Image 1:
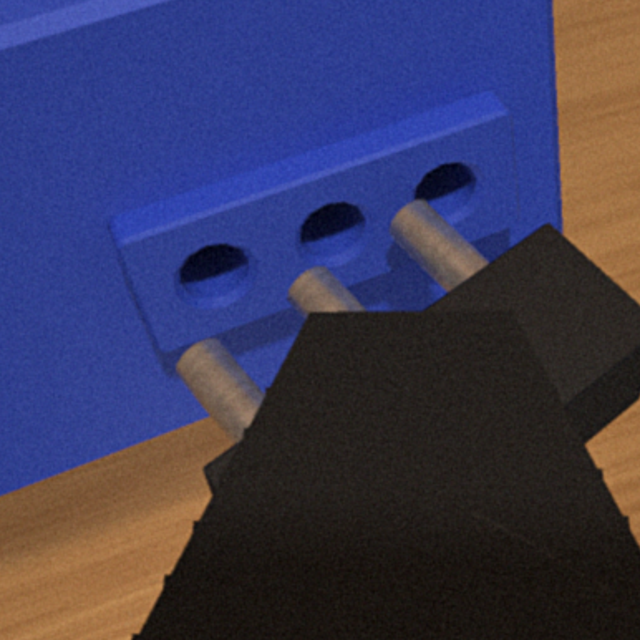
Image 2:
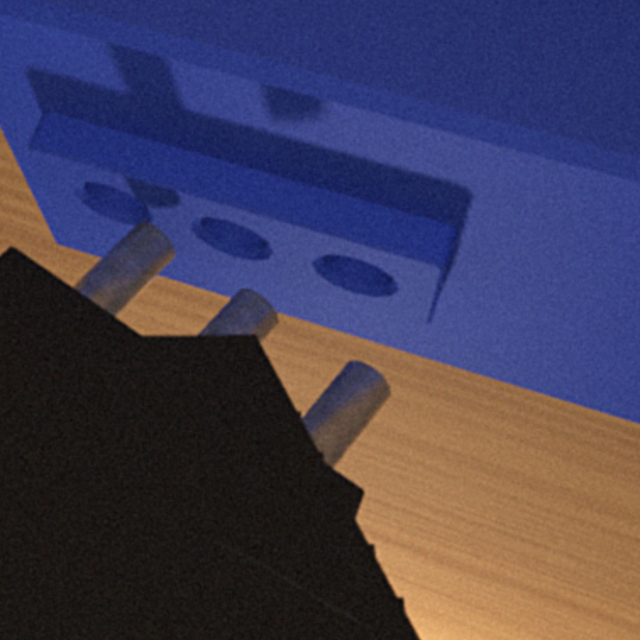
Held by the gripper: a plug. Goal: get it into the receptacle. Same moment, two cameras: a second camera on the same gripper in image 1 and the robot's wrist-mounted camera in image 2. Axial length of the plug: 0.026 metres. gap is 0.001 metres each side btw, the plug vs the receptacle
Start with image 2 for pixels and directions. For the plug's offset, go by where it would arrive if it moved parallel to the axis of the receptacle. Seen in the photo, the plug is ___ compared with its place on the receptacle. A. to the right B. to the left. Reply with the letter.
A
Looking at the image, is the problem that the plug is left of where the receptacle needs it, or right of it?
It's right of it.
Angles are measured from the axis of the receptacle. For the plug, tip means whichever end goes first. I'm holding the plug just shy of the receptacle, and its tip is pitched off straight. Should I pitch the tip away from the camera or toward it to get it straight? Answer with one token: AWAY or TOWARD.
TOWARD
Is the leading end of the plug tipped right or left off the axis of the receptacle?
right
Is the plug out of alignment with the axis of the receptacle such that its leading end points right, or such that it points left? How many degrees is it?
right, 19°
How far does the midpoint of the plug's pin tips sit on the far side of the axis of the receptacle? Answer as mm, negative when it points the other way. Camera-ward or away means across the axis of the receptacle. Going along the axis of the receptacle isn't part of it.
-0.6
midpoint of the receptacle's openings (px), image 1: (335, 234)
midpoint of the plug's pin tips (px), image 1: (307, 285)
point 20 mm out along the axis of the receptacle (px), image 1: (409, 375)
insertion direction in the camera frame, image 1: [-0.38, -0.60, 0.70]
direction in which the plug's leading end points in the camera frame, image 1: [-0.65, -0.63, 0.43]
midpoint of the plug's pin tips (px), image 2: (257, 308)
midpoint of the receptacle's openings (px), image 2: (231, 239)
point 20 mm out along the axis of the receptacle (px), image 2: (155, 436)
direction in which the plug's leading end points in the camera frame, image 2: [0.62, -0.63, 0.47]
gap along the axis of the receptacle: 5.6 mm
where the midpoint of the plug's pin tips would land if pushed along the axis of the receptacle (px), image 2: (277, 254)
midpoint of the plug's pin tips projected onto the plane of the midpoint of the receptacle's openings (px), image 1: (290, 248)
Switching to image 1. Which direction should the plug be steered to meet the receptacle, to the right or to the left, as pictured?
It should be steered to the right.
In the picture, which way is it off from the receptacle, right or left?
left
